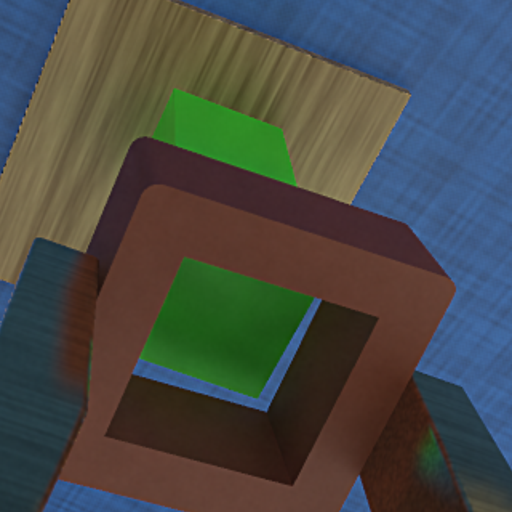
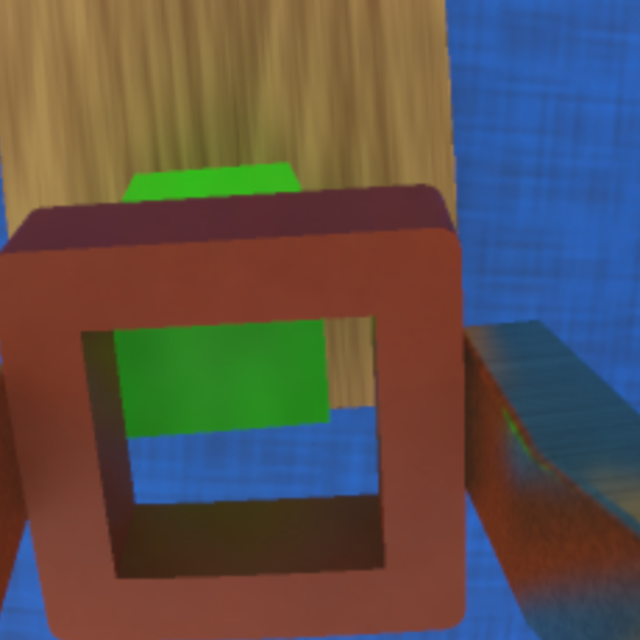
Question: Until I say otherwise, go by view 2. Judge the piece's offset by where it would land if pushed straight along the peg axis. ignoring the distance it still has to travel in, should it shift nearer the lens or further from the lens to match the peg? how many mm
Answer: nearer the lens, 4 mm

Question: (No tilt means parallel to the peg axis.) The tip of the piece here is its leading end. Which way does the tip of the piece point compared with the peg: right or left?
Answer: Right

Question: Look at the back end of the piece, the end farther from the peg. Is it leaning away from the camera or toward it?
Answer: Away

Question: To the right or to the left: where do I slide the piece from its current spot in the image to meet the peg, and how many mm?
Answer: To the left, 2 mm

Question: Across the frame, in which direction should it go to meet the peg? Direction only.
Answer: left
